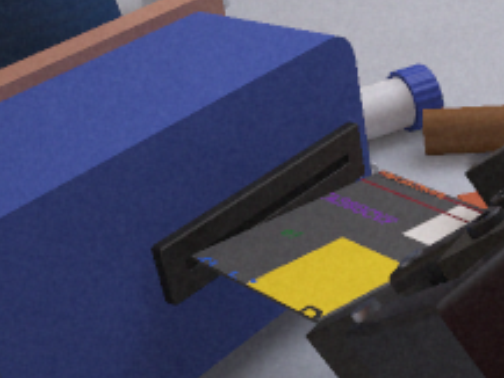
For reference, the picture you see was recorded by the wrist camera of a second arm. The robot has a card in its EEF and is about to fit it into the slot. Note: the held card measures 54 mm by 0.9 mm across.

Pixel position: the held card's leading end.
(292, 211)

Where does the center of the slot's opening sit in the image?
(274, 208)

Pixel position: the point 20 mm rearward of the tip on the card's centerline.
(354, 238)

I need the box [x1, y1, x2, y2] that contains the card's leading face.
[195, 171, 378, 256]

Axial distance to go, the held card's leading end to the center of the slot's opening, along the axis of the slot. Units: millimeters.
5.4 mm

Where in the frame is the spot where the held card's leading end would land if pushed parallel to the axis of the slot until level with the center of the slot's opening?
(273, 206)

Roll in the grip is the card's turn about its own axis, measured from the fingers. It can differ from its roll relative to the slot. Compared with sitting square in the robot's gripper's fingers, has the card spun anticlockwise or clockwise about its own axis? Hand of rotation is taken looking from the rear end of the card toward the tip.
Clockwise

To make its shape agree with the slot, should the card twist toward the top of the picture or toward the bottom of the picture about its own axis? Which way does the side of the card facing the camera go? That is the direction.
Down

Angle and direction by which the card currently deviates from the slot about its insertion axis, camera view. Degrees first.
2.2° clockwise

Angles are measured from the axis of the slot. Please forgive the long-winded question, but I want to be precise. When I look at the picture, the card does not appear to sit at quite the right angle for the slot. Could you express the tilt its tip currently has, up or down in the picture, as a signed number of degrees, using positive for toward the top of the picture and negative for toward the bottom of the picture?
+6.7°

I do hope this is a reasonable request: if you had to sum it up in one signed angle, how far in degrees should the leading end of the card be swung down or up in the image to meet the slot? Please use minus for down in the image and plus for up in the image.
-6.7°

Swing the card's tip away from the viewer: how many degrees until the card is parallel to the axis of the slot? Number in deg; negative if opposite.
-9.2

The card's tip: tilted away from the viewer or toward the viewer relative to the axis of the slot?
Away
